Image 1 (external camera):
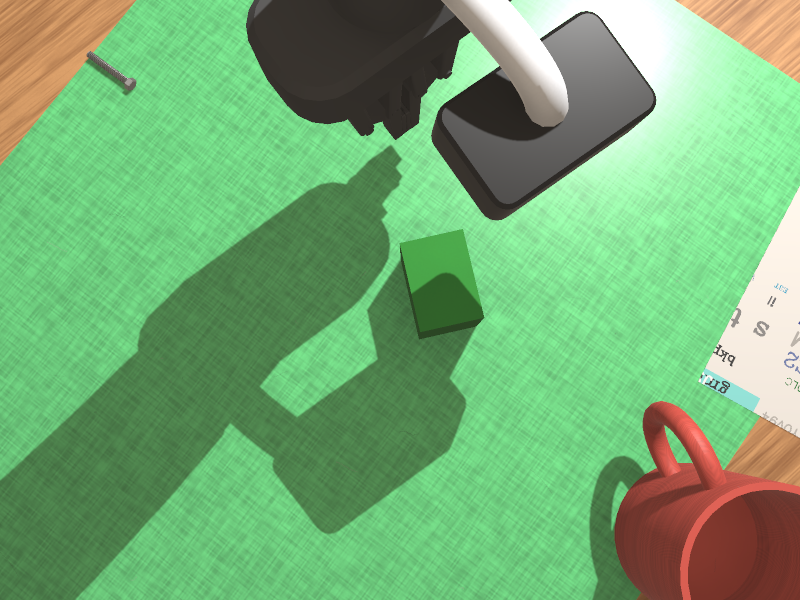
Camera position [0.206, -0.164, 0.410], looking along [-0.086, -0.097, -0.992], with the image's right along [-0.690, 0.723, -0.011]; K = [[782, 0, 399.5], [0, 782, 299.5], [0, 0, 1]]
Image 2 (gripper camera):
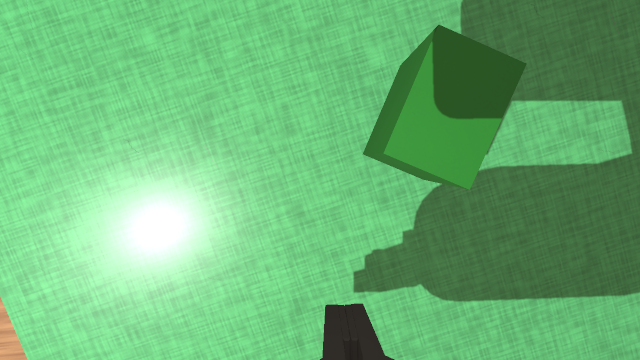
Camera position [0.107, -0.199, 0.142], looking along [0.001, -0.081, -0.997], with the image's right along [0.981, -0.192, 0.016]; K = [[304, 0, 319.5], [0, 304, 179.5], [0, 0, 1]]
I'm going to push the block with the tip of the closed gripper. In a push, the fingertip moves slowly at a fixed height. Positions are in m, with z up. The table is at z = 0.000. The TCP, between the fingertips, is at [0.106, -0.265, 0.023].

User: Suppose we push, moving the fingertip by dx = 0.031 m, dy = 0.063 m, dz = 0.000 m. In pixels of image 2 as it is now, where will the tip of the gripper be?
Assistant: [391, 148]

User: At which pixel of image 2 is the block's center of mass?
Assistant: [429, 117]

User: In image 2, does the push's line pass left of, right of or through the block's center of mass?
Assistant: Left of it

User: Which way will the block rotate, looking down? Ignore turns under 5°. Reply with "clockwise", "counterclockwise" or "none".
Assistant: clockwise
